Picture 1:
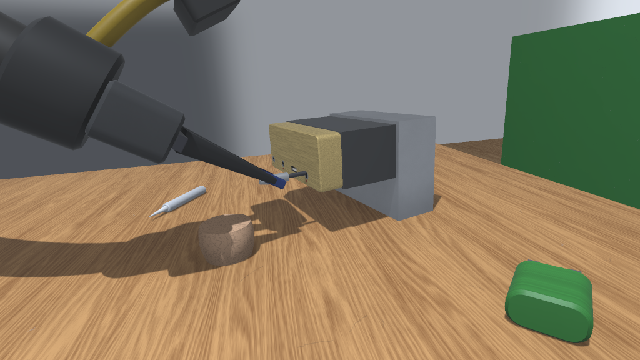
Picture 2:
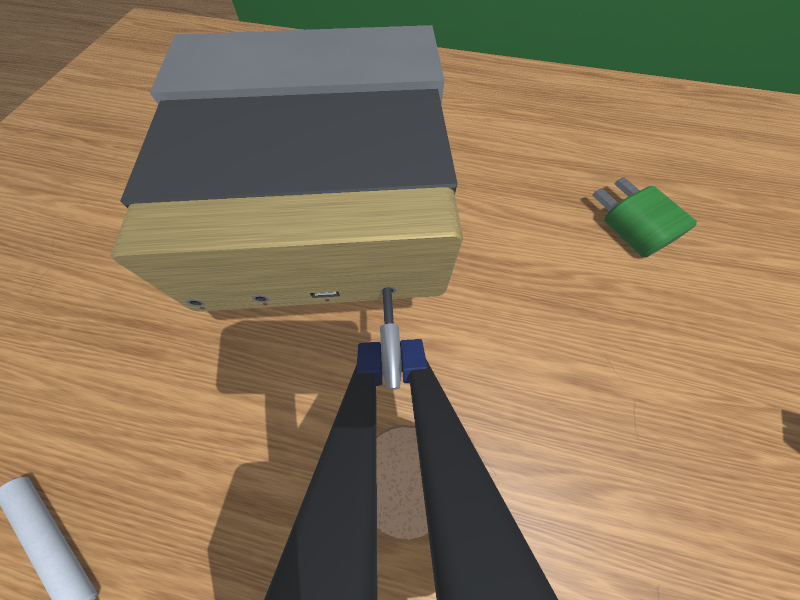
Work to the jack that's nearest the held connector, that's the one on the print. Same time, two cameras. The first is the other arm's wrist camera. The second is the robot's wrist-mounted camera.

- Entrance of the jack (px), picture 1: [306, 175]
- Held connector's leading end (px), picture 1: [305, 172]
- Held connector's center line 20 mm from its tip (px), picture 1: [285, 176]
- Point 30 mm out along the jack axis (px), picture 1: [275, 181]
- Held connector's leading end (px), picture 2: [386, 288]
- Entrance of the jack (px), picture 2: [388, 290]
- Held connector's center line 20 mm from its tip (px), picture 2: [389, 331]
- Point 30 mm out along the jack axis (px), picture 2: [392, 355]
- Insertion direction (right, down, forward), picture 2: [-0.07, -0.90, 0.42]
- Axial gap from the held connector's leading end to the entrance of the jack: 0.1 mm
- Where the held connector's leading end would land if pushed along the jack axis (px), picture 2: [386, 288]
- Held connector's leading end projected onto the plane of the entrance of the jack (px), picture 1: [306, 172]
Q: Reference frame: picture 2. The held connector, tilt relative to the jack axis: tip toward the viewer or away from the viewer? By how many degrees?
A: 0 degrees
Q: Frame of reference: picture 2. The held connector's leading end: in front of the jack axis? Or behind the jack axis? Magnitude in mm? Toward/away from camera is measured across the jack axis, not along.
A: In front, 2.3 mm
